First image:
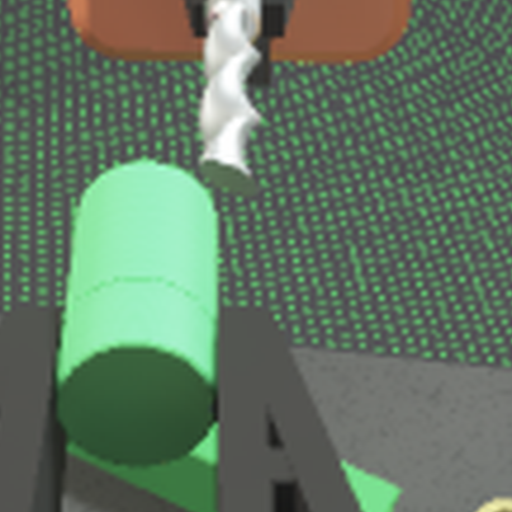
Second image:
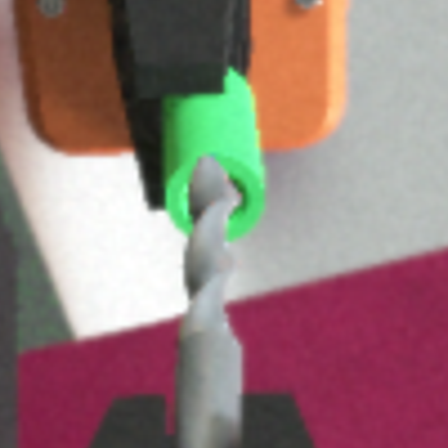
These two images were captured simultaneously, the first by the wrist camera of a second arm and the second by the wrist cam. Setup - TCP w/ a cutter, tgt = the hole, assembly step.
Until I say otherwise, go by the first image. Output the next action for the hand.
Swing the cutter's back end 3 degrees toward the viewer, pivoting on its leading end. Shift the cutter 6.7 mm to the left. Then push it straight in.
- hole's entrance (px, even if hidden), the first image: (146, 222)
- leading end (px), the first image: (229, 178)
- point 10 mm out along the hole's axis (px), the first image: (150, 161)
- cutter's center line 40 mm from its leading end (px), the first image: (233, 4)
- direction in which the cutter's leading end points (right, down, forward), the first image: [-0.03, 0.56, -0.83]
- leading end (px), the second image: (215, 176)
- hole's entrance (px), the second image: (215, 200)
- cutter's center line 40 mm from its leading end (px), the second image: (208, 397)
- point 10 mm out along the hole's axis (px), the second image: (218, 246)
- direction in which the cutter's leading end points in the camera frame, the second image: [-0.02, -0.60, 0.80]
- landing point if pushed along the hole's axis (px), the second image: (212, 145)
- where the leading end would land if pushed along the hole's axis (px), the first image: (230, 222)
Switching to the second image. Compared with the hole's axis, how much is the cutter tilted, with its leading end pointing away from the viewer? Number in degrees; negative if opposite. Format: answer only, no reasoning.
2
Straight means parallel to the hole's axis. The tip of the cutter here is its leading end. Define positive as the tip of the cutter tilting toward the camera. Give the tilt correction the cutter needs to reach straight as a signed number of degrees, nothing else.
2
